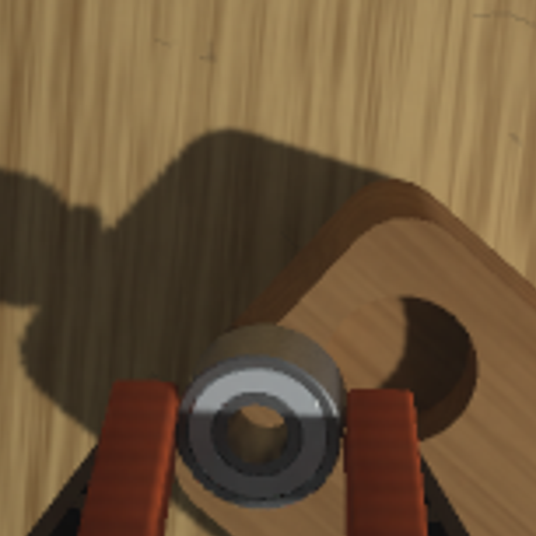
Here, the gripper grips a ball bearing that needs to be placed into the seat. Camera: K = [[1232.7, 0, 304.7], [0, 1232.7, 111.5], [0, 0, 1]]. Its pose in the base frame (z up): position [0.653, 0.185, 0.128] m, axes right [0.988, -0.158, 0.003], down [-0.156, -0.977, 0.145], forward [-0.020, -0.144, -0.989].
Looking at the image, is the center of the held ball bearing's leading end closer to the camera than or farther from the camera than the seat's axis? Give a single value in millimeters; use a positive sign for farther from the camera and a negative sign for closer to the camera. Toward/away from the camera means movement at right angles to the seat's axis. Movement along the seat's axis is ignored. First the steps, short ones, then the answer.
Leading end at [267, 399], seat at [400, 370]
Gap along the axis ≈ 10.6 mm
Pushed straight in, it lands at [270, 364]
Its miss has a component of 16.1 px closer to the camera
Scale that way ≈ 8.35 px/mm
Offset = 16.1 / 8.35 = 1.9 mm
=> -1.9

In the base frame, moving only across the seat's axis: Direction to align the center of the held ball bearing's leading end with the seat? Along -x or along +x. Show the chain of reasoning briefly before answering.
Move right ≈ 14.9 mm, along [1.00, -0.08, 0.00]
Move farther from the camera ≈ 1.9 mm, along [-0.08, -1.00, 0.00]
x: 14.9 × 1.0 + 1.9 × -0.08 = 14.7 mm
=> +x

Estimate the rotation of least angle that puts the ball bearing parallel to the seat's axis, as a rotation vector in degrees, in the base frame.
[-3, 7, 0]

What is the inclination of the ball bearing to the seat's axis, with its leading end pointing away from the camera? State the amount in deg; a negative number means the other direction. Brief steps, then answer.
If it were straight, the ball bearing would be seen about 22° from end-on
It's seen about 27° from end-on
Its tail end leans 27 - 22 = 5° farther from the camera, so its leading end points closer to the camera
=> -5

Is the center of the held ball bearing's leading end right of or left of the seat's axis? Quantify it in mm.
14.9 mm left

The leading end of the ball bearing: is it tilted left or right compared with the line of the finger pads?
Right

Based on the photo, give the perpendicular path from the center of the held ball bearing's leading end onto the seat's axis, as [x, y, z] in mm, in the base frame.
[14.7, -3.1, 0.0]

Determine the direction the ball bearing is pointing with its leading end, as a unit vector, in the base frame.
[0.12, 0.06, -0.99]

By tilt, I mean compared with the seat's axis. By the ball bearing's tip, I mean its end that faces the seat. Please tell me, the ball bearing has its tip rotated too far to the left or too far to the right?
Too far to the right.
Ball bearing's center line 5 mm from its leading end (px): [261, 420]
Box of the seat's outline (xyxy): [323, 295, 477, 444]
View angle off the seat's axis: 21°
